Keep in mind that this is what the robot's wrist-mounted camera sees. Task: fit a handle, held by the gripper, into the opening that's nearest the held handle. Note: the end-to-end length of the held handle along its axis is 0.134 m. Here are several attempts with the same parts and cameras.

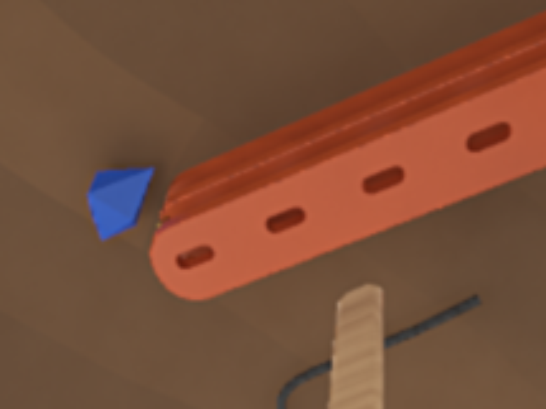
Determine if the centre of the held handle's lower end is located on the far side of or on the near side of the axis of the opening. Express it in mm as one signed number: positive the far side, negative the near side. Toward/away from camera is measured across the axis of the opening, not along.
3
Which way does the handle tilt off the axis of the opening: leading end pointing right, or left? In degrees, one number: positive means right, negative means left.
2
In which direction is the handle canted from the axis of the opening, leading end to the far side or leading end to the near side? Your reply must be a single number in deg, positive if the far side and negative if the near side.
5
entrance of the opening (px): (383, 180)
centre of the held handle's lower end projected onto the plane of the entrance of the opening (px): (357, 192)
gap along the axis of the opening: 57 mm

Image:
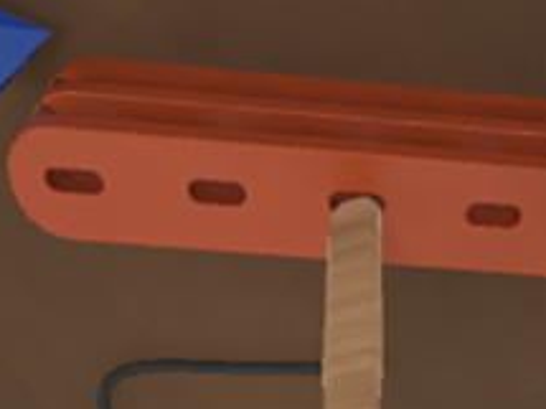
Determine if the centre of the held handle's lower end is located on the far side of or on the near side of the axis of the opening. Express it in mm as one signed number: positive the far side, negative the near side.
0
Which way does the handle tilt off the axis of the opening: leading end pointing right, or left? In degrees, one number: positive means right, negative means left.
0
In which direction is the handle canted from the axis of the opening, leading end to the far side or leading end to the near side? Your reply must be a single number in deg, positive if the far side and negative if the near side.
-7
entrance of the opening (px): (356, 204)
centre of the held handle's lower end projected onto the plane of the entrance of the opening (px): (354, 204)
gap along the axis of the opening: 0 mm

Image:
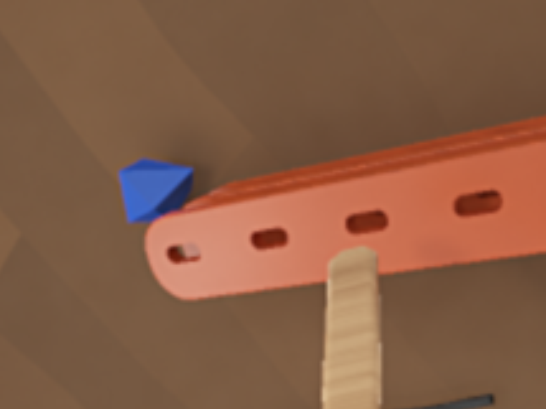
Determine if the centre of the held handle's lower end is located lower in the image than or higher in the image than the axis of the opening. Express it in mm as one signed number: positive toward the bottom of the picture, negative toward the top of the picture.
-2
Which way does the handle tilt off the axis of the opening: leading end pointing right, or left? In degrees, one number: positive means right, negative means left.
-22
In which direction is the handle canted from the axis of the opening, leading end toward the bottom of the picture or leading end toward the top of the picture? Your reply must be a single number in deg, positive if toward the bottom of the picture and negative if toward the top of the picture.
-11
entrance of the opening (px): (366, 222)
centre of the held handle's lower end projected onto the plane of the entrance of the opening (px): (397, 217)
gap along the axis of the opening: 31 mm

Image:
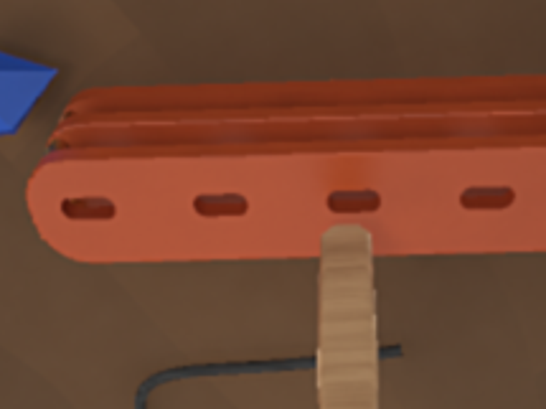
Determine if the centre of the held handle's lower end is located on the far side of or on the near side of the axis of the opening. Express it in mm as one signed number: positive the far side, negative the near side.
3
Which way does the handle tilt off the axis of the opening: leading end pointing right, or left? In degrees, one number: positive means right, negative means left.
-1
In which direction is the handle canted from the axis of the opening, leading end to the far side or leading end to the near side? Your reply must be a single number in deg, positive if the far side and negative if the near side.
-2
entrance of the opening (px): (353, 201)
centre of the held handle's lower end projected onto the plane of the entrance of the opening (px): (345, 213)
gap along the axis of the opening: 8 mm

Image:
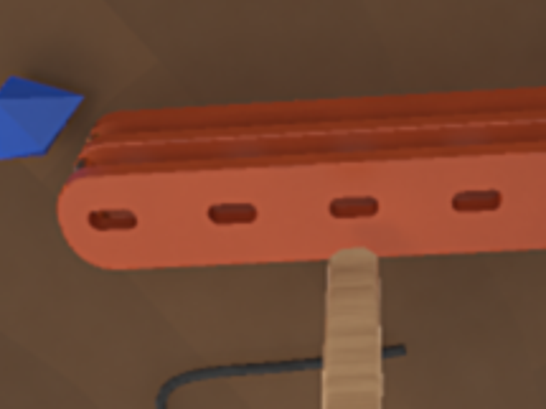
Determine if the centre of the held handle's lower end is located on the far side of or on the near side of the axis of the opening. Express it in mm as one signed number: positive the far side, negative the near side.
0
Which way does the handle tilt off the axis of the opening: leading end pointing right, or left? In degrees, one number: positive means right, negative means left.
0
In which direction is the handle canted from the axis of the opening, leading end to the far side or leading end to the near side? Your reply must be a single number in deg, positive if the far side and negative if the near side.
0
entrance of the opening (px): (353, 207)
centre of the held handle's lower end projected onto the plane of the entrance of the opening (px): (353, 207)
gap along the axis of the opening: 23 mm

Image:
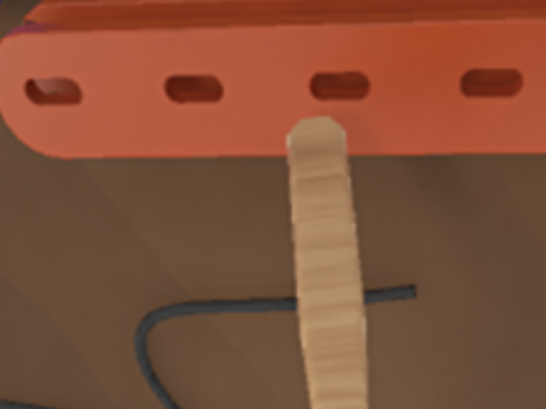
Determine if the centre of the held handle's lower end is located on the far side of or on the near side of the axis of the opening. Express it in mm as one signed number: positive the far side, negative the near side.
5
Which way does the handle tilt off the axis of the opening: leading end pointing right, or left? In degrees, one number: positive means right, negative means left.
-15
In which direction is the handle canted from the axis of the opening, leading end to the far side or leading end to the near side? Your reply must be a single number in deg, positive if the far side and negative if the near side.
-12
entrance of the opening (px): (339, 86)
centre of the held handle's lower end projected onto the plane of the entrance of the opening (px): (320, 103)
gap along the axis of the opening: 10 mm

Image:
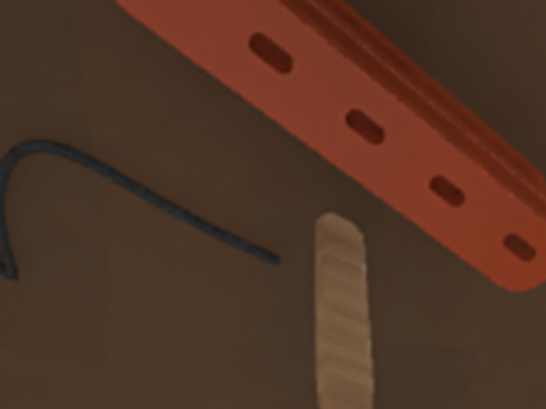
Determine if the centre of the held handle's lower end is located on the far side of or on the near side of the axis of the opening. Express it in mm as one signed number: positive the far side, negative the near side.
-7
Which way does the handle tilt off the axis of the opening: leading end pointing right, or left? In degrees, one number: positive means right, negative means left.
-1
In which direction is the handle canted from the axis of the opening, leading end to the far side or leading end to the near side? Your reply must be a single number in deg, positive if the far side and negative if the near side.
-3
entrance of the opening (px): (365, 127)
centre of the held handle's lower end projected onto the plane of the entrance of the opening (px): (339, 102)
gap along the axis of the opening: 65 mm

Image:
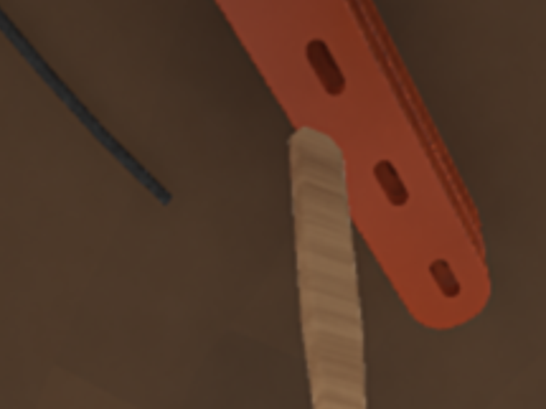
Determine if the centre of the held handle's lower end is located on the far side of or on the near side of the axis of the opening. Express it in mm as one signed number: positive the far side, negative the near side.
2
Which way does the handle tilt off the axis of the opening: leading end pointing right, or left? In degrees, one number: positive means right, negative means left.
-9
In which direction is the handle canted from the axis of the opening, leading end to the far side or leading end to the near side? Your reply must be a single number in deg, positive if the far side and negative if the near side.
-15
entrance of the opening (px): (325, 68)
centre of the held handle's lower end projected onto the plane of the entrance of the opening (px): (324, 74)
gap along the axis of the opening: 39 mm
